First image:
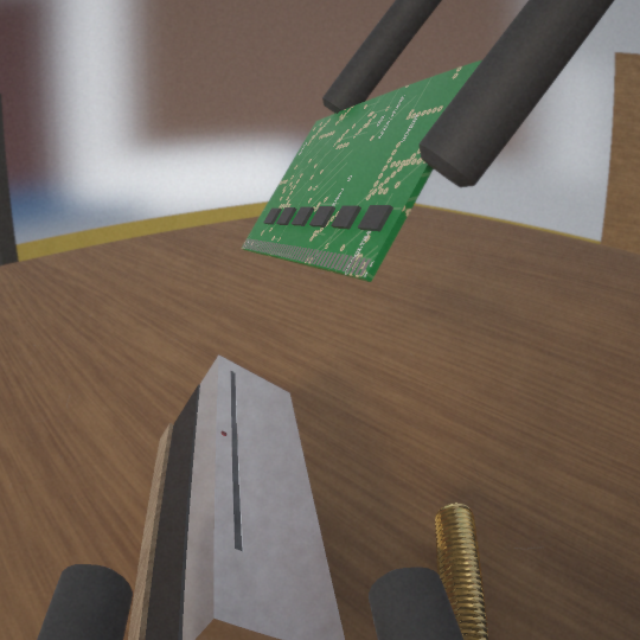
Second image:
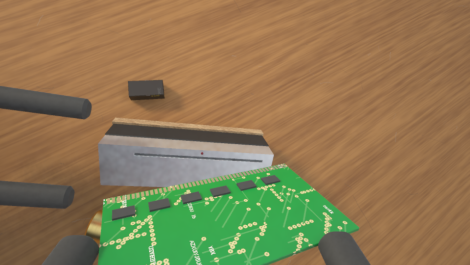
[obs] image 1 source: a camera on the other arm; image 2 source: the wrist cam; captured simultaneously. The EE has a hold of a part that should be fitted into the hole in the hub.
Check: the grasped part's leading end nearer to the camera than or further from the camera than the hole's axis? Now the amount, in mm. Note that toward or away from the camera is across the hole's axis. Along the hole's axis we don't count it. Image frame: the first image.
nearer, 5.1 mm
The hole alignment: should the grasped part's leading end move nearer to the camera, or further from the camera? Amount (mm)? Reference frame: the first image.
further, 5.1 mm
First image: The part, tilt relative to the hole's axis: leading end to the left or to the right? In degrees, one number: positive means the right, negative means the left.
5
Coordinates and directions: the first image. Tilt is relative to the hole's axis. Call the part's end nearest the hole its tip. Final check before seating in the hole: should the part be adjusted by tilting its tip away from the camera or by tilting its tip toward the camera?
It should be adjusted by tilting its tip 14° away from the camera.
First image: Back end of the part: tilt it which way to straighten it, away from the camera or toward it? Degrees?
Toward the camera, 14°
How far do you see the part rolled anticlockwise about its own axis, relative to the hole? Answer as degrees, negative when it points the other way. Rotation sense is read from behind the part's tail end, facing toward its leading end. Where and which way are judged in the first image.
6
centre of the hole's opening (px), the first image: (234, 439)
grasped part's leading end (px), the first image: (286, 260)
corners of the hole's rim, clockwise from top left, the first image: (231, 372), (235, 375), (242, 545), (235, 542)
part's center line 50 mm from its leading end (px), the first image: (374, 108)
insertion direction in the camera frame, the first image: [-0.55, 0.79, 0.28]
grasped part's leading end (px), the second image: (207, 179)
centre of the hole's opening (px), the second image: (201, 158)
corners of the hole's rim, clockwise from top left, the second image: (137, 153), (259, 160), (259, 162), (137, 155)
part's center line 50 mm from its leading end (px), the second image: (251, 258)
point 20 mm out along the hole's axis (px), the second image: (202, 172)
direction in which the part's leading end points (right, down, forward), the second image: [-0.40, -0.38, 0.83]
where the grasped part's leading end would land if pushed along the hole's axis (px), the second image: (203, 137)
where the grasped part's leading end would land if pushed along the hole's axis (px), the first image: (185, 416)
